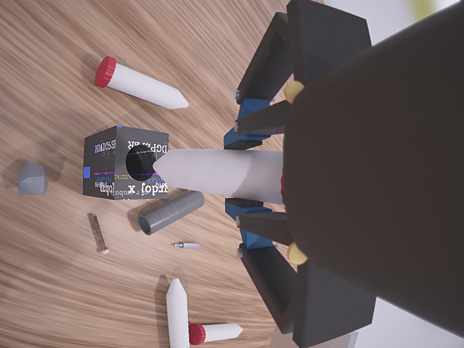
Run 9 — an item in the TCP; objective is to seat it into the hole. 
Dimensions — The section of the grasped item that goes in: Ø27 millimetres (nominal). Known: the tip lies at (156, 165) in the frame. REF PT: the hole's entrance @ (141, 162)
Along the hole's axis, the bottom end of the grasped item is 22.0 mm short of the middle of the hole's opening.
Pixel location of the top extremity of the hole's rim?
(140, 144)
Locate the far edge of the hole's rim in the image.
(156, 161)
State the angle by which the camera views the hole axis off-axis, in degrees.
32
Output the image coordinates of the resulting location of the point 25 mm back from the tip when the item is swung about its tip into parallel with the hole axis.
(176, 164)
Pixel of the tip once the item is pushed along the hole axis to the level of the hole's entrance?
(141, 167)
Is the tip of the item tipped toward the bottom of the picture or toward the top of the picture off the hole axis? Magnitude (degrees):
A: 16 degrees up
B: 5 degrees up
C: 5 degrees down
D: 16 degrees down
B
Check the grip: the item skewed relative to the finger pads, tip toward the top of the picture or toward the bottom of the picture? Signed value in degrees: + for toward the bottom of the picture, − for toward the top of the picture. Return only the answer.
-5
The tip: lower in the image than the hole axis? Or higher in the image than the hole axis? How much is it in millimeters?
3.4 mm lower
